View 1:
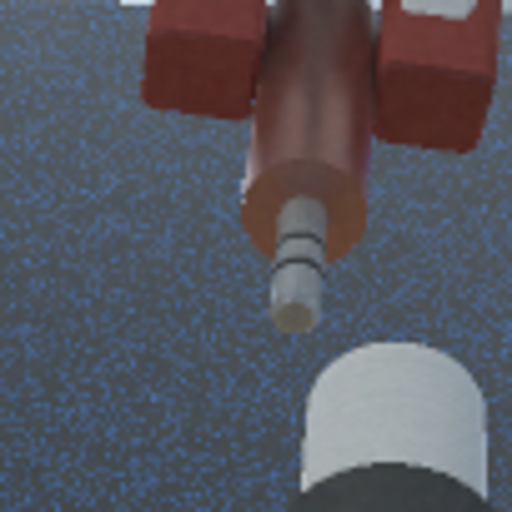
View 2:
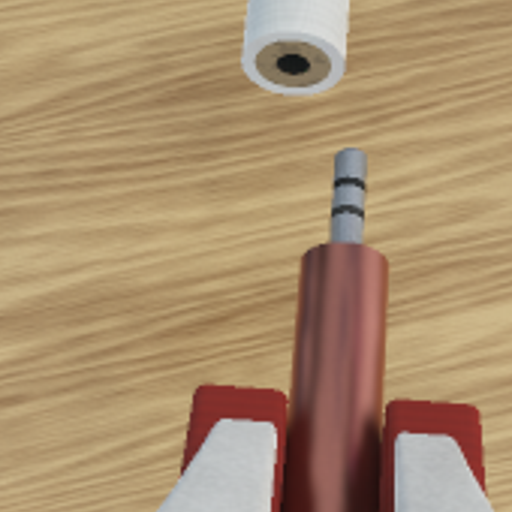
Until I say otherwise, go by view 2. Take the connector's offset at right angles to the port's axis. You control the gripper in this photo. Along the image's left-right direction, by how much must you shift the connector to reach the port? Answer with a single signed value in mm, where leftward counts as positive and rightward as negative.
+7 mm
